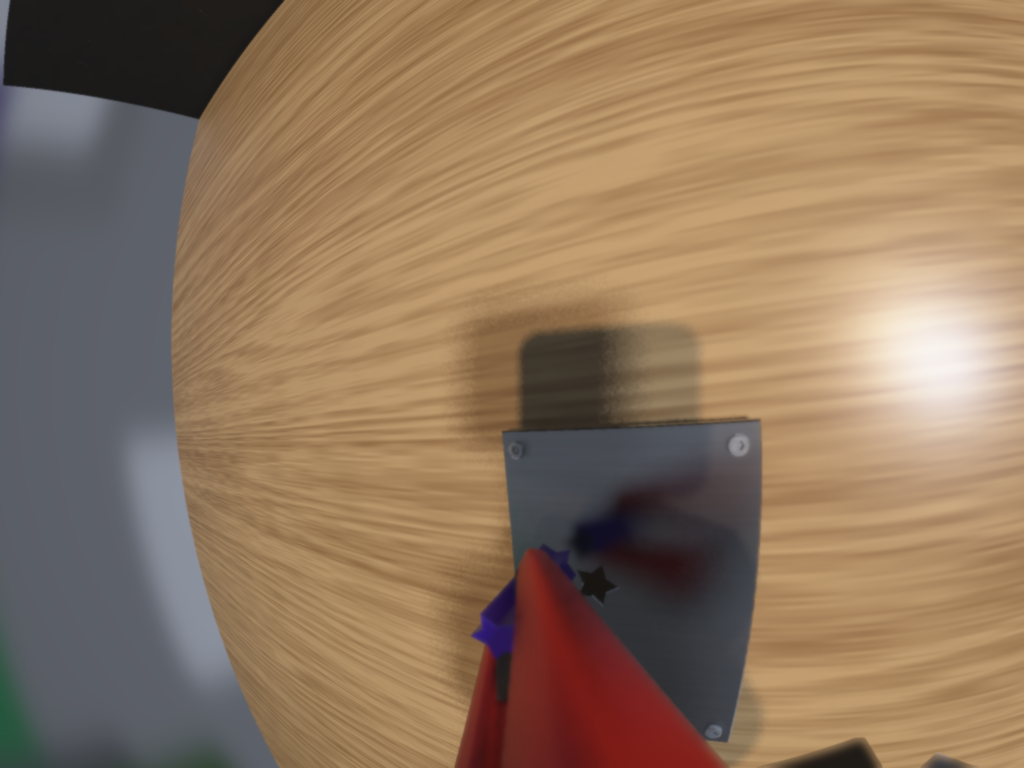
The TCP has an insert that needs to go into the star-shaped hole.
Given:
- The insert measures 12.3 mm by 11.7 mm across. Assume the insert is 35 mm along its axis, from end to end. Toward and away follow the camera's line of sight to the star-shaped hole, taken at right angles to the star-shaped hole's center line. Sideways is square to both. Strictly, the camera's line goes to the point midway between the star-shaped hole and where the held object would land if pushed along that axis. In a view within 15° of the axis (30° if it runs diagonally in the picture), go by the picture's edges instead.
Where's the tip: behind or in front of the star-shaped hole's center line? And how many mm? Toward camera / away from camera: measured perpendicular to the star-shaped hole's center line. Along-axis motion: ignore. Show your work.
Tip at (555, 562), star-shaped hole at (595, 585)
Gap along the axis ≈ 7.8 mm
Pushed straight in, it lands at (568, 552)
Its miss has a component of 4.2 px toward the viewer
Scale that way ≈ 2.93 px/mm
Offset = 4.2 / 2.93 = 1.4 mm
=> In front, 1.4 mm
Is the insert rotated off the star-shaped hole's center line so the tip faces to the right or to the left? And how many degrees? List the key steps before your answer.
Tip at (555, 562)
30 mm back along its center line: (506, 626)
If it were straight, that would be at (489, 613)
The difference has a component of 21.1 px to the right
At about 4.64 px/mm, that's 21.1 / 4.64 = 4.5 mm
Its rear end leans asin(4.5 / 30) = 9° that way, so its tip points to the left
=> Left, 9°
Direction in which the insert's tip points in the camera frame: [0.43, -0.12, 0.90]
